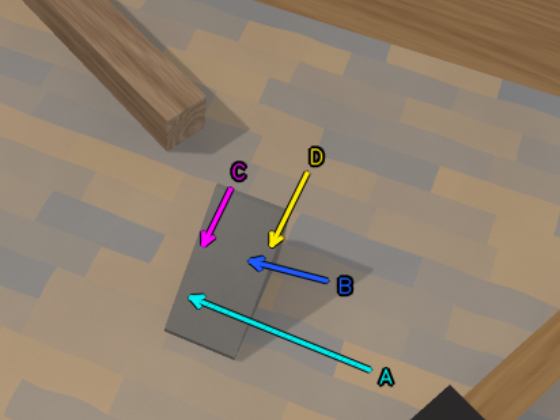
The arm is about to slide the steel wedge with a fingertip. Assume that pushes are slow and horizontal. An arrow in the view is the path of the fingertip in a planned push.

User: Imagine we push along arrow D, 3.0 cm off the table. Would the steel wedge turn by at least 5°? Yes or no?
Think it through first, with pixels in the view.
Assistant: The push goes from [306, 173] to [271, 245].
In the view, it goes mostly down.
The center of mass is at [231, 264]. Projected to the push's height, it's at [234, 244].
The push's line passes right of the center of mass.
Pushing down, right of the center of mass, turns it clockwise.
Answer: Yes
